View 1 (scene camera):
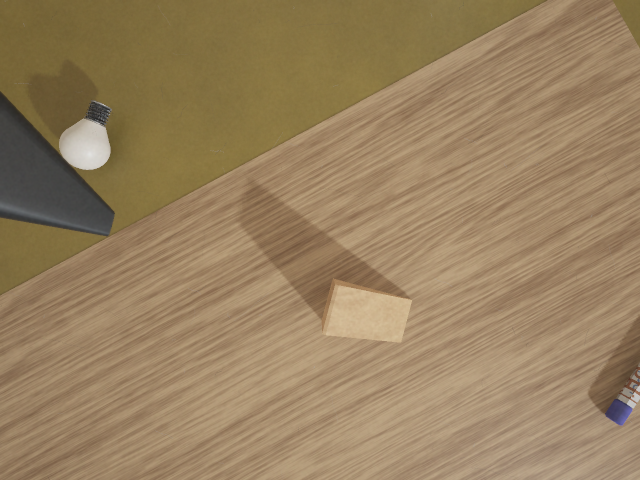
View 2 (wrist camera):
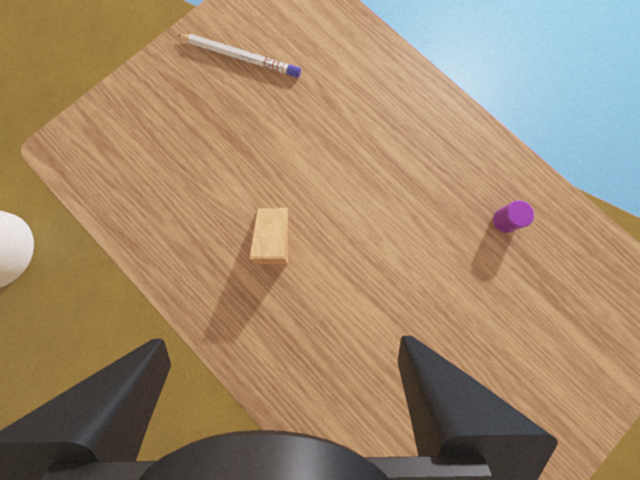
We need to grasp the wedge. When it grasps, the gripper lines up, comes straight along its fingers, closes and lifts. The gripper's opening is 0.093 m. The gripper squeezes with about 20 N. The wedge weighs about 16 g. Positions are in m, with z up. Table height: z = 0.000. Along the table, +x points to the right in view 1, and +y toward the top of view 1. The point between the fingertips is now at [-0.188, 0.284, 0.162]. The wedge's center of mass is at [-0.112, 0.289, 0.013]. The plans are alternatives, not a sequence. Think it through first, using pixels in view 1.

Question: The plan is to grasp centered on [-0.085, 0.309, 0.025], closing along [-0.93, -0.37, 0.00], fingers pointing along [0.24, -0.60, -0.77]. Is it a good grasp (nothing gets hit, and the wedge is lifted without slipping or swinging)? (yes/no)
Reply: Open fingertips: [329, 308] and [485, 246]
Their height above the table: 0.025 m
Way in: a finger hits the wedge at [328, 309].
Answer: no

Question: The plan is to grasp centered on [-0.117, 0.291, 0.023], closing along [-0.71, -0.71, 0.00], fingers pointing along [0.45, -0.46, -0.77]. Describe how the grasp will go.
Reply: Open fingertips: [289, 369] and [408, 250]
Their height above the table: 0.023 m
Way in: clear.
The fingers overlap it by 0.021 m from their tips.
Width at the pads: 0.032 m
Once gripped, the pads press on it about 10° from head-on.
Weight: about 16 g
Center of mass: [357, 310]
The pads can hold that.
Answer: It's held firmly, and lifts cleanly.

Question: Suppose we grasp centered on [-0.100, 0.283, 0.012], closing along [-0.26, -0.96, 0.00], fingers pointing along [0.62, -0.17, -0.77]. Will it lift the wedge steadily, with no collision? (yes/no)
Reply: Open fingertips: [356, 397] and [398, 243]
Their height above the table: 0.012 m
Way in: clear.
The fingers overlap it by 0.039 m from their tips.
Width at the pads: 0.026 m
Once gripped, the pads press on it head-on.
Weight: about 16 g
Center of mass: [357, 310]
The pads can hold that.
Answer: yes

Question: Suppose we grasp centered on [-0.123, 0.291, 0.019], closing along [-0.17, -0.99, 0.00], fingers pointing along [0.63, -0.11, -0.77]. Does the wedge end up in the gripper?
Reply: Open fingertips: [324, 389] and [351, 226]
Their height above the table: 0.019 m
Way in: clear.
The fingers overlap it by 0.018 m from their tips.
Width at the pads: 0.027 m
Once gripped, the pads press on it head-on.
Weight: about 16 g
Center of mass: [357, 310]
The pads can hold that.
Answer: Yes

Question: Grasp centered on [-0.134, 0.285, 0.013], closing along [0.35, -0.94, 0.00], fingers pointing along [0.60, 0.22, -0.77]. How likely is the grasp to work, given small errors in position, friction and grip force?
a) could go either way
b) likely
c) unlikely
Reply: Open fingertips: [290, 242] and [346, 393]
Their height above the table: 0.013 m
Way in: clear.
The fingers overlap it by 0.009 m from their tips.
They meet a corner or a slope.
That's too steep for friction to hold.
Answer: c
